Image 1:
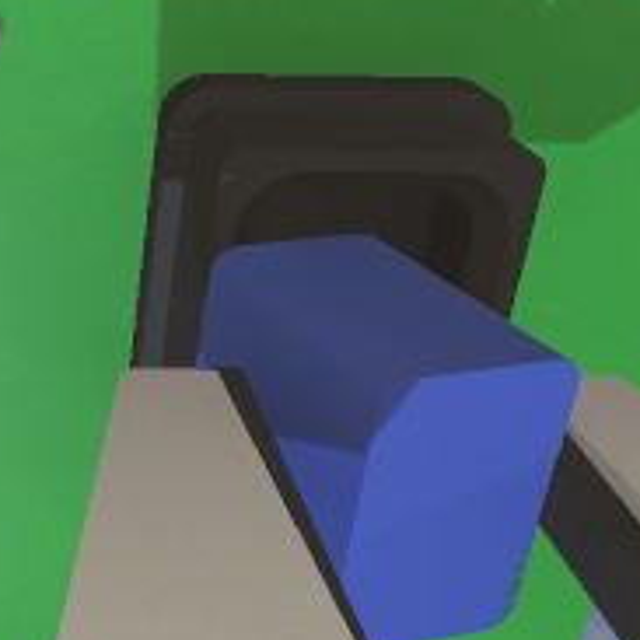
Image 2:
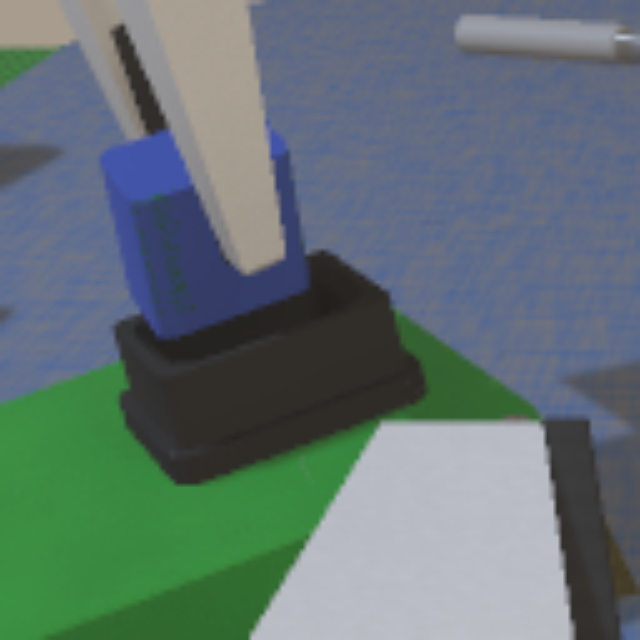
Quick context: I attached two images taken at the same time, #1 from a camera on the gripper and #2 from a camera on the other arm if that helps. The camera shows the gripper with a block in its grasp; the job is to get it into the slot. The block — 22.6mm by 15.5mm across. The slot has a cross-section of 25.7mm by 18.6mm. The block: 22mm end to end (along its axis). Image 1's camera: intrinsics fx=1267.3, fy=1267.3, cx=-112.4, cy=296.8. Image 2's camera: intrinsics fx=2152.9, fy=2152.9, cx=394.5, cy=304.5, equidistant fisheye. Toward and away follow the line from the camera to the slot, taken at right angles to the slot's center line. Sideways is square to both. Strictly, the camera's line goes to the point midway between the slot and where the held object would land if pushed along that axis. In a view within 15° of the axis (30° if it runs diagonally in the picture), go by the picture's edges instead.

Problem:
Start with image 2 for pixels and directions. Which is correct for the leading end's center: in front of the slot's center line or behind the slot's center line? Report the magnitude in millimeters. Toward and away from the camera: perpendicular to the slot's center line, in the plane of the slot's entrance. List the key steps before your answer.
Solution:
Image 2: leading end at [218, 287], slot at [247, 310]
Image 1: leading end at [279, 364], slot at [351, 337]
Let g be the gap along the axis, d the offset away from image 2's camera, and s the offset to the right in image 2
s ≈ -3.0 mm
In image 2 it looks 4.2 mm out along the axis: 0.94 g + 0.35 d = 4.2
In image 1 it looks -1.4 mm out along the axis: 0.55 g - 0.67 d - 0.49 s = -1.4
Solving: g = 2.2 mm, d = 6.1 mm
Answer: 6.1 mm behind

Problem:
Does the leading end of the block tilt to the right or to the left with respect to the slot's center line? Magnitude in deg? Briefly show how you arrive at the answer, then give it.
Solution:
Leading end at [218, 287]
10 mm back along its center line: [207, 227]
If it were straight, that would be at [201, 220]
The difference has a component of 4.2 px to the right
At about 7.35 px/mm, that's 4.2 / 7.35 = 0.6 mm
Its back end leans asin(0.6 / 10) = 3° that way, so its leading end points to the left
Answer: 3° left

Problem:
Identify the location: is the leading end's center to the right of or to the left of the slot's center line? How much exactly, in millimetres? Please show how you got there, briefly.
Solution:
Leading end at [218, 287], slot at [247, 310]
Gap along the axis ≈ 2.2 mm
Pushed straight in, it lands at [222, 301]
Its miss has a component of 21.6 px to the left
Scale that way ≈ 7.29 px/mm
Offset = 21.6 / 7.29 = 3.0 mm
Answer: 3.0 mm left

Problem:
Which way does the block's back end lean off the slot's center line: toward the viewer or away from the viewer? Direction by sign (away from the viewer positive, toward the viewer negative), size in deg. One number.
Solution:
-15
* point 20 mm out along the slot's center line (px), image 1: [447, 467]
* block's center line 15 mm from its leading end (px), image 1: [389, 459]
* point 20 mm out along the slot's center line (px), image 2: [211, 174]
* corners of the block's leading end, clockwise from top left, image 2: [124, 286], [272, 234], [315, 287], [162, 343]
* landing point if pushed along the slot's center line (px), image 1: [271, 351]

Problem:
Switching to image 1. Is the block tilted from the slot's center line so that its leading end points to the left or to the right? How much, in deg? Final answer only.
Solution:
12° left
